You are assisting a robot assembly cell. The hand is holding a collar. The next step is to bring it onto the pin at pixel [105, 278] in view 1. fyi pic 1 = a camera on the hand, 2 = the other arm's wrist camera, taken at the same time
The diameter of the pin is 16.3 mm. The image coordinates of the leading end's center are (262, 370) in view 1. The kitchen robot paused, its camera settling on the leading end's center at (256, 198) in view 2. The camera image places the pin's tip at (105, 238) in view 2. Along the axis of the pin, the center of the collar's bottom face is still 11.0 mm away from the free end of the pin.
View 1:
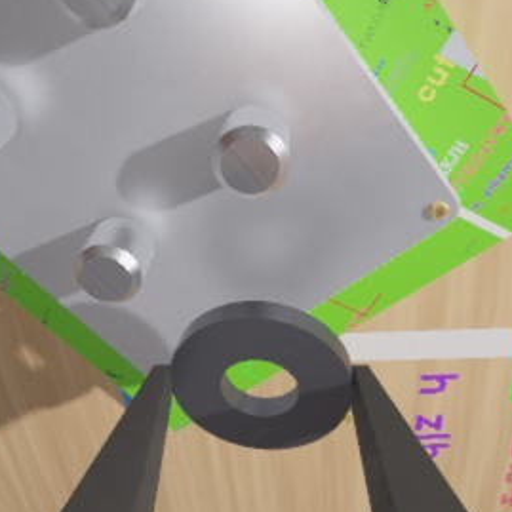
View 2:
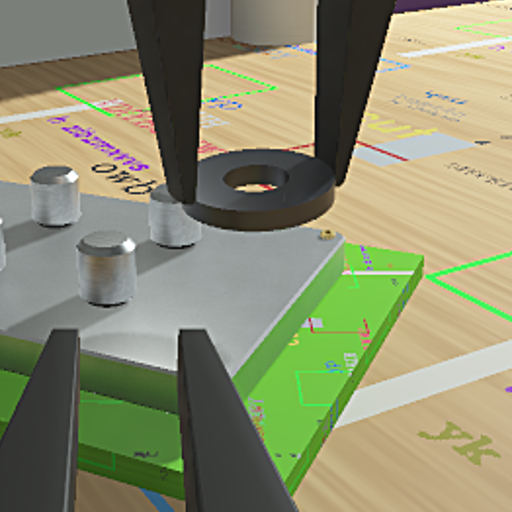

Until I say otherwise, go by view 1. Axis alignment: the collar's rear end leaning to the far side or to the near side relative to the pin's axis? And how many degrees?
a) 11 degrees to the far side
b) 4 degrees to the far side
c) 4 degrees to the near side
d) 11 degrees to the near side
b

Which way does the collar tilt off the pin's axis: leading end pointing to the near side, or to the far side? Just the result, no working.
near side

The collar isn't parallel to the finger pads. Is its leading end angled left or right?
right

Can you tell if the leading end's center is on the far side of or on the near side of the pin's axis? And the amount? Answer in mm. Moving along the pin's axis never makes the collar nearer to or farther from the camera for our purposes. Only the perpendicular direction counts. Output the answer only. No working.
far side, 6.4 mm

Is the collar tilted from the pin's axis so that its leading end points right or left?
right

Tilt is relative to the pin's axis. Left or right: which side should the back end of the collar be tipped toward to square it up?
Right
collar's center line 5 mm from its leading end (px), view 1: (259, 386)
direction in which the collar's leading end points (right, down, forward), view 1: [0.13, -0.57, 0.81]
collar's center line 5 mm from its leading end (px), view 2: (256, 181)
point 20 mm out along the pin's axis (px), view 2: (102, 169)
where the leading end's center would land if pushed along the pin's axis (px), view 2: (256, 236)
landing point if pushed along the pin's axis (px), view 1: (264, 341)
